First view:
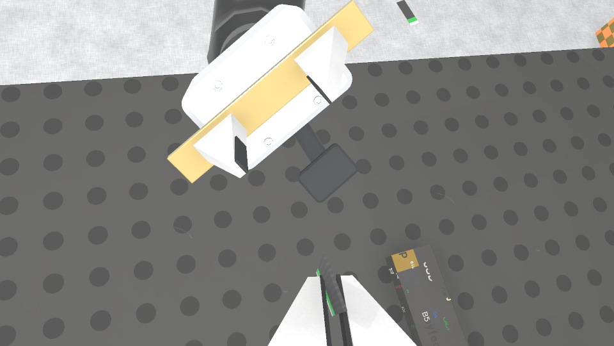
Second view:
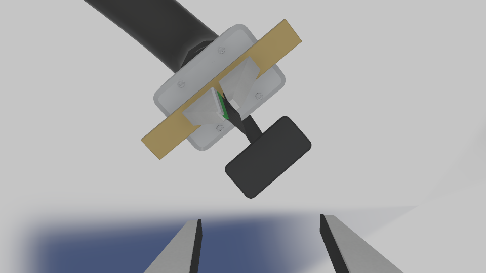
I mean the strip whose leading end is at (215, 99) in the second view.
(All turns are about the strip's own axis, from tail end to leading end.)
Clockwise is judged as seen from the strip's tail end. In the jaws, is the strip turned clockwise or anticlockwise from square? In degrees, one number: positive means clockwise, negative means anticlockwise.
-18
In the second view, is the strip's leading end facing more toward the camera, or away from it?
toward
